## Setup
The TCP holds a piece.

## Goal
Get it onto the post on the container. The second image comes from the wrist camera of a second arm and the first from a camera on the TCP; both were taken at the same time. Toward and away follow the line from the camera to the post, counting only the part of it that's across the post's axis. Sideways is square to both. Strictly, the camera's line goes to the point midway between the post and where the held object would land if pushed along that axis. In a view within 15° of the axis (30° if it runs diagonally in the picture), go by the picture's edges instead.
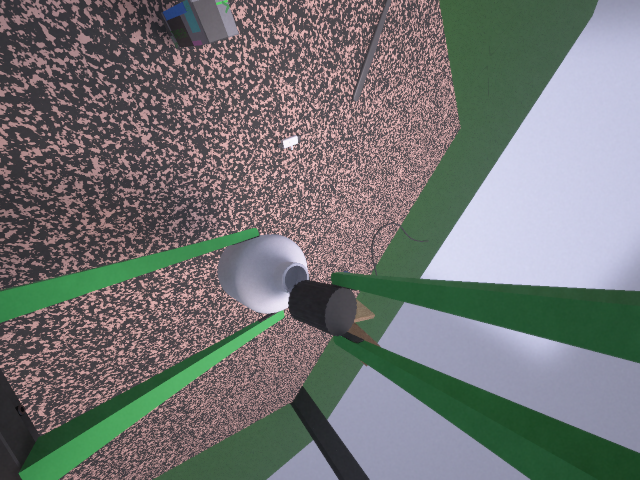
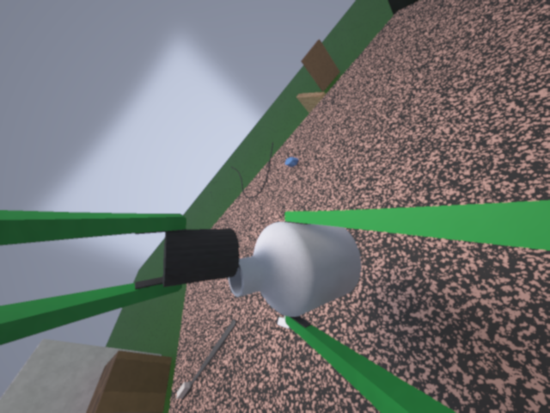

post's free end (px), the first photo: [296, 278]
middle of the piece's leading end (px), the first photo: [304, 300]
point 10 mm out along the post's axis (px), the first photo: [305, 280]
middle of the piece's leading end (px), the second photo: [231, 252]
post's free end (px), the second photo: [234, 278]
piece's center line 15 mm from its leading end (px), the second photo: [200, 254]
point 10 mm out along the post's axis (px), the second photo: [215, 282]
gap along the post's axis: 2 mm
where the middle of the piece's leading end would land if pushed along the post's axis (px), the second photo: [234, 251]
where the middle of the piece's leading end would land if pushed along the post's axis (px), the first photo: [302, 299]
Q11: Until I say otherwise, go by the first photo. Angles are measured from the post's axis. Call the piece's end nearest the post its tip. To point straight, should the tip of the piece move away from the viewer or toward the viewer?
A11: away
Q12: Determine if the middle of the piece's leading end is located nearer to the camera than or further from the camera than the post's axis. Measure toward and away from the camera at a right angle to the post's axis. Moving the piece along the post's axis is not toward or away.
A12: further
